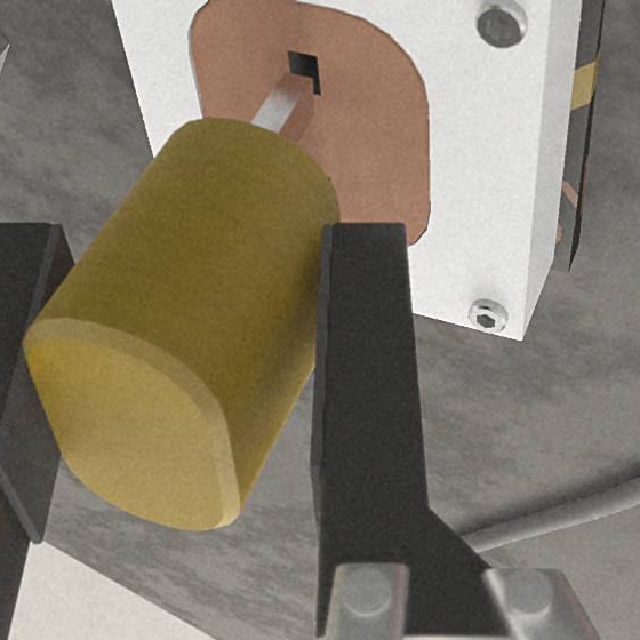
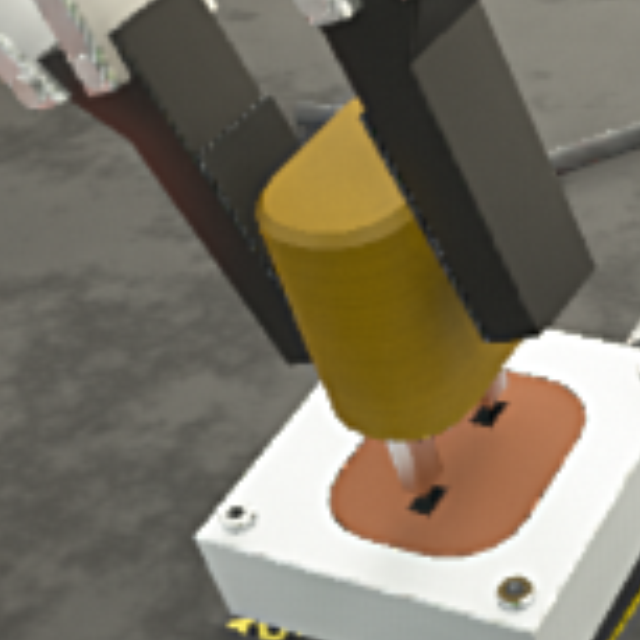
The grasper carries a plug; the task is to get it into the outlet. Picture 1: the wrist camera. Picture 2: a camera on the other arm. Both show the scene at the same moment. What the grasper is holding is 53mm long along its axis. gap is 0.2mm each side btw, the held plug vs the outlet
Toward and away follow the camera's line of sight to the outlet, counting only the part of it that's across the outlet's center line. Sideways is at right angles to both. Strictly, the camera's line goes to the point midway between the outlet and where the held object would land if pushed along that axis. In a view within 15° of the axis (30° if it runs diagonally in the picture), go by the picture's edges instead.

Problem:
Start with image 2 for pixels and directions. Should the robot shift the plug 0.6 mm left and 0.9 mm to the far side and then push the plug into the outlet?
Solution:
Not yet. That move goes the wrong way. Twist the plug 2° counterclockwise, as seen from its rear end. Shift the plug 0.6 mm left and 0.9 mm to the near side. Then guide it straight in.
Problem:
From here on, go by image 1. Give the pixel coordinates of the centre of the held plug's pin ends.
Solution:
(305, 153)
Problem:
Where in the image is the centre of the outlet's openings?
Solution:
(311, 135)
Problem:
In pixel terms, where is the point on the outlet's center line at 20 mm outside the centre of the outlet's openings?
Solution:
(253, 228)
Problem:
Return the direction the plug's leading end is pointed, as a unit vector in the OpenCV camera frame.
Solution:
[0.33, -0.72, 0.61]
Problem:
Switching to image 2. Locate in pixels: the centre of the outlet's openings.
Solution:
(459, 454)
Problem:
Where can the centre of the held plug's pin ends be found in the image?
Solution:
(458, 438)
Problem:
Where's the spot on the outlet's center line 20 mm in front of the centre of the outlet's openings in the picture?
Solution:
(434, 361)
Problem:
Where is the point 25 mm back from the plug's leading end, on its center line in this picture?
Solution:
(421, 318)
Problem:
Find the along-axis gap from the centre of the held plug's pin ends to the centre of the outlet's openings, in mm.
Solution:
2.8 mm
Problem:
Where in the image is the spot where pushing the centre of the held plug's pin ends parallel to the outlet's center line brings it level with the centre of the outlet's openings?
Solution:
(461, 450)
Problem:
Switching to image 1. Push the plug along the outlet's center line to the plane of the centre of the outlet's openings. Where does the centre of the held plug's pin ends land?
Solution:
(312, 141)
